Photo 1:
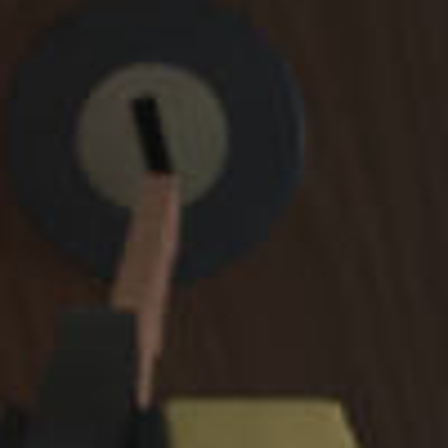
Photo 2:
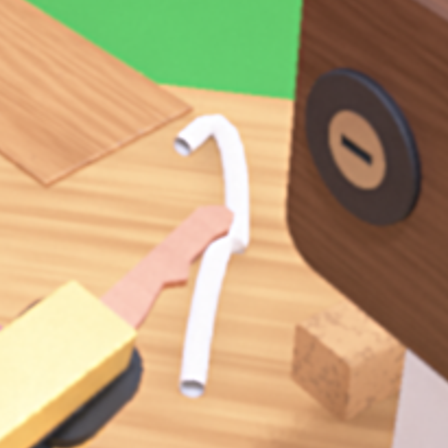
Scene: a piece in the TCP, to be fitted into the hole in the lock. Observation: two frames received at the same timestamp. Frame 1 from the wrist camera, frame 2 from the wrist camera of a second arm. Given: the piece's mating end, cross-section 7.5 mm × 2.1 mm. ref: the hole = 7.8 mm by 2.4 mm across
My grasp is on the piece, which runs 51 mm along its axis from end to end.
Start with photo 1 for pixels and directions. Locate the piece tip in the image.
(164, 206)
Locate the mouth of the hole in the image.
(152, 138)
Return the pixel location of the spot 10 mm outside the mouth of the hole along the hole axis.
(149, 151)
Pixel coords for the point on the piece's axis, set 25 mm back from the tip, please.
(123, 390)
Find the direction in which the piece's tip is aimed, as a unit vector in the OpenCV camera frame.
[0.15, -0.36, 0.92]
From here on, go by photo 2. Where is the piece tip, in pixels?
(229, 212)
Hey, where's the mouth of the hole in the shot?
(356, 149)
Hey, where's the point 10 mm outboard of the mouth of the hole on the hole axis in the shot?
(309, 170)
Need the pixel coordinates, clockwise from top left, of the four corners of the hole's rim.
(341, 132), (373, 155), (371, 167), (340, 144)
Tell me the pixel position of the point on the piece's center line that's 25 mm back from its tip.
(127, 308)
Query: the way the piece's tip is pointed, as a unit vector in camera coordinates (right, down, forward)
[0.69, -0.58, 0.43]
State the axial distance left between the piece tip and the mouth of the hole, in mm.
28.0 mm
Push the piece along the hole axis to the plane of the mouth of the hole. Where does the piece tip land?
(366, 152)
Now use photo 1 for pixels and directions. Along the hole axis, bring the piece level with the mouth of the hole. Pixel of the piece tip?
(167, 159)
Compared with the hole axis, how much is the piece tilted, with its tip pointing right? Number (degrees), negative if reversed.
5
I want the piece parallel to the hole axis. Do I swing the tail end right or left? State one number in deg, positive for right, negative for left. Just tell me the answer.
5
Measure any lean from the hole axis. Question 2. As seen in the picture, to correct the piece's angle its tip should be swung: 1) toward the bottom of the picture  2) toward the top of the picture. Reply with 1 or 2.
1
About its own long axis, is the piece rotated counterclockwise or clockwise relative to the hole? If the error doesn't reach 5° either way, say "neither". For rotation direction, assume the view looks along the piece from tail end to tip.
clockwise
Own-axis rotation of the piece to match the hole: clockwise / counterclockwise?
counterclockwise
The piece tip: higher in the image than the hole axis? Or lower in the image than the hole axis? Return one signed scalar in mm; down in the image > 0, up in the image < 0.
1.9
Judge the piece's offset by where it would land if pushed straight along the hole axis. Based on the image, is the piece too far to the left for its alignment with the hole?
No
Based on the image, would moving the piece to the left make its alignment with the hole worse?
No
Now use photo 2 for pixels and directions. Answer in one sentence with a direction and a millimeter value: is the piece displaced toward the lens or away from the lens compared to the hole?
It is displaced 2.2 mm toward the lens.
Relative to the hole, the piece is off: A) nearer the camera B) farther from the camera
A
